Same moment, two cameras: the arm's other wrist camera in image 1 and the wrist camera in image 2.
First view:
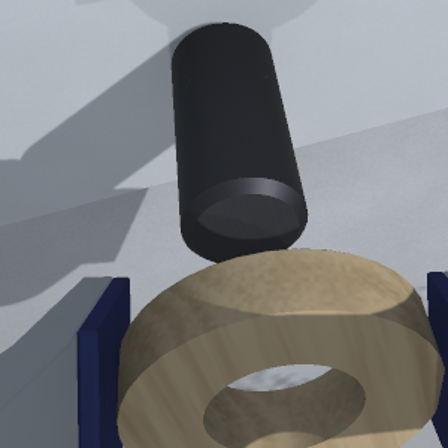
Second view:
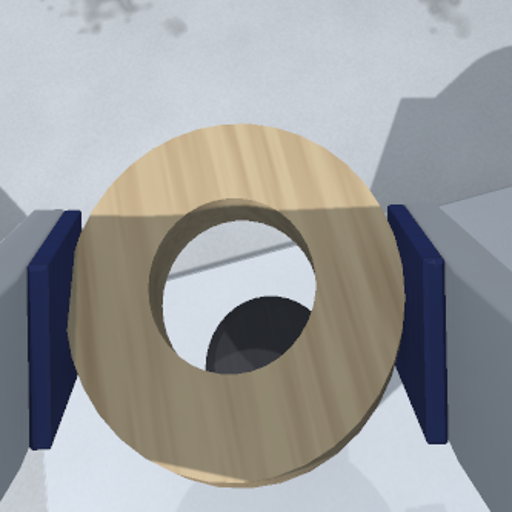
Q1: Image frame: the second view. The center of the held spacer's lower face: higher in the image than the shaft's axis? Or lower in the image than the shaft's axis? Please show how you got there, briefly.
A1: Leading end at (239, 299), shaft at (269, 363)
Gap along the axis ≈ 16.7 mm
Pushed straight on, it lands at (254, 327)
Its miss has a component of 36.2 px up in the image
Scale that way ≈ 7.35 px/mm
Offset = 36.2 / 7.35 = 4.9 mm
Final answer: higher
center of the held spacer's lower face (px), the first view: (275, 348)
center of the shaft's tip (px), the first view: (245, 231)
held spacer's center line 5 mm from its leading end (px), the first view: (280, 382)
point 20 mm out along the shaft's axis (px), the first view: (263, 351)
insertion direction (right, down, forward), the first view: [-0.14, -0.58, 0.80]
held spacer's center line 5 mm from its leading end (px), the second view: (235, 289)
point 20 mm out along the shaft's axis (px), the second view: (253, 333)
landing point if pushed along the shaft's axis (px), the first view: (260, 251)
